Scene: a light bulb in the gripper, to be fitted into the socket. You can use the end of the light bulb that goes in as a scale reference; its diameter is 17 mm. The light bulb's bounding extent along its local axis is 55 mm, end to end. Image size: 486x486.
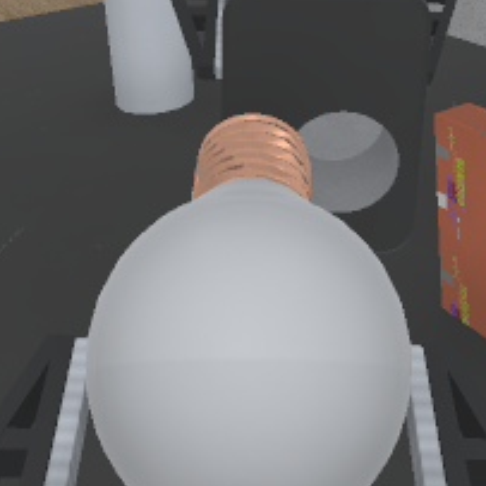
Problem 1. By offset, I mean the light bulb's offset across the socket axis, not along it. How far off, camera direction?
7.0 mm too close to the camera.

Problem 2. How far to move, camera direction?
7.0 mm away from the camera.

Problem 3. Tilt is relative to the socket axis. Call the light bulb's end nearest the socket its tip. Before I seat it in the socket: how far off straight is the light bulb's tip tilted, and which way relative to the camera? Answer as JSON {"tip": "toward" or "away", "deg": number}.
{"tip": "toward", "deg": 4}

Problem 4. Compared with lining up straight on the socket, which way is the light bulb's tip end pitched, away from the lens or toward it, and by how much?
Toward the lens, 4°

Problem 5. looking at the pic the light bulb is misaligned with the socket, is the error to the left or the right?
to the left

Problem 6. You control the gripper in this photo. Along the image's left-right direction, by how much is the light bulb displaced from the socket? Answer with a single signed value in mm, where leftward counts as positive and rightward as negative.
+13.7 mm
